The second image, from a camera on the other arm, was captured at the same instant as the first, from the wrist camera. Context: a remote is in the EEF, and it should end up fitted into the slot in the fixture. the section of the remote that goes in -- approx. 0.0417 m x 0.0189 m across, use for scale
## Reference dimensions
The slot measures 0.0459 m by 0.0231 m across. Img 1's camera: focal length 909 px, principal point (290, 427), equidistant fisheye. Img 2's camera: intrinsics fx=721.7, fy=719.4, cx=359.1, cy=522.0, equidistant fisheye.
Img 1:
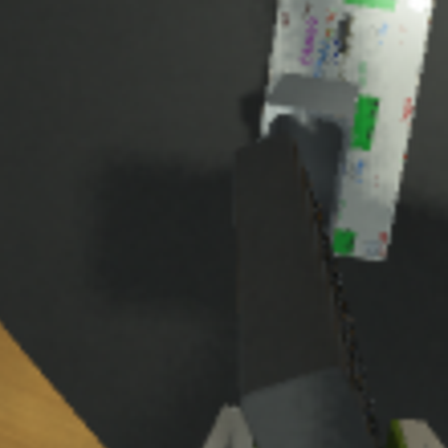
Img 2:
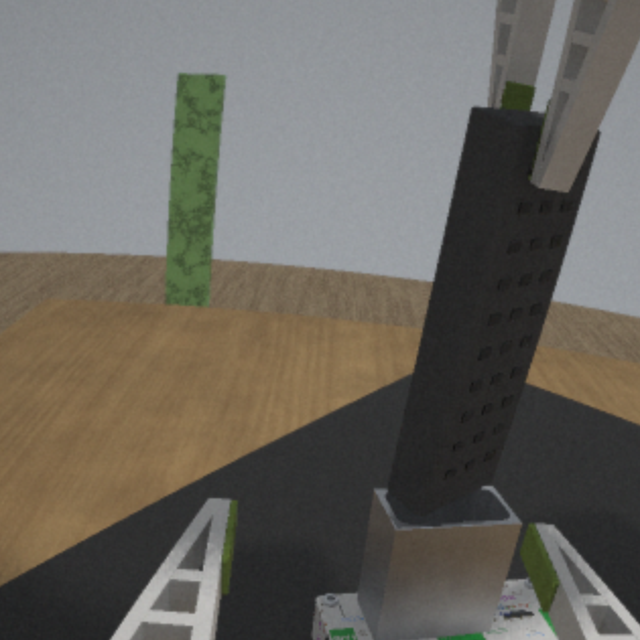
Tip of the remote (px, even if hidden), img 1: (283, 200)
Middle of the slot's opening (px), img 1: (297, 186)
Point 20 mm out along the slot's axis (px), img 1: (291, 206)
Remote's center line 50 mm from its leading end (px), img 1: (293, 267)
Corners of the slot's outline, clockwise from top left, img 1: (270, 111), (345, 123), (323, 259), (252, 247)
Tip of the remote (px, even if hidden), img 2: (441, 485)
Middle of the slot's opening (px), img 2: (448, 505)
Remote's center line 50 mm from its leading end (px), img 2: (473, 372)
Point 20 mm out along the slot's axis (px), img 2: (458, 458)
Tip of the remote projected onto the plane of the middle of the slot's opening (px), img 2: (438, 500)
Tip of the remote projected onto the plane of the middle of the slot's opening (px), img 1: (285, 193)

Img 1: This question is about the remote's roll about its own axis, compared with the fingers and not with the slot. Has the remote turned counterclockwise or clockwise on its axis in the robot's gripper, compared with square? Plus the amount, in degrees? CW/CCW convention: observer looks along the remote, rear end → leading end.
Counterclockwise, 26°

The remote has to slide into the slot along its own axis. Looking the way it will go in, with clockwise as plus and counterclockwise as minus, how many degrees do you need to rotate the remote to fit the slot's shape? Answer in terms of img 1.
+26°

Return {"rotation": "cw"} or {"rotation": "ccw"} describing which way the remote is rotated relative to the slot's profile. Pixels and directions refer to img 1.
{"rotation": "ccw"}

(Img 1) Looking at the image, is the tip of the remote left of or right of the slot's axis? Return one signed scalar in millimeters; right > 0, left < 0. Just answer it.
-2.9

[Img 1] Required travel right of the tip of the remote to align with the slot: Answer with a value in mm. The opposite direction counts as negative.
2.9

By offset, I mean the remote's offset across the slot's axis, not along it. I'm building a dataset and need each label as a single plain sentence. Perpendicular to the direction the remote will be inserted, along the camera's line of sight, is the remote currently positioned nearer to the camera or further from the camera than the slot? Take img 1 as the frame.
It is positioned further from the camera.

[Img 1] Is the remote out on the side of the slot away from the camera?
Yes
